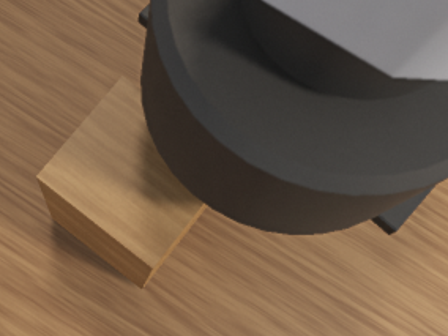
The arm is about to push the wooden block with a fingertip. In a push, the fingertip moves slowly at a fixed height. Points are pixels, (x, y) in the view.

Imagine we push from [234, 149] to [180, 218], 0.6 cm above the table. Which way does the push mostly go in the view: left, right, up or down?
down

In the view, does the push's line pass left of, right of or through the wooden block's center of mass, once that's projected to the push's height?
Right of it

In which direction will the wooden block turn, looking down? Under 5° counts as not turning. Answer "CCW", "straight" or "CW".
CW
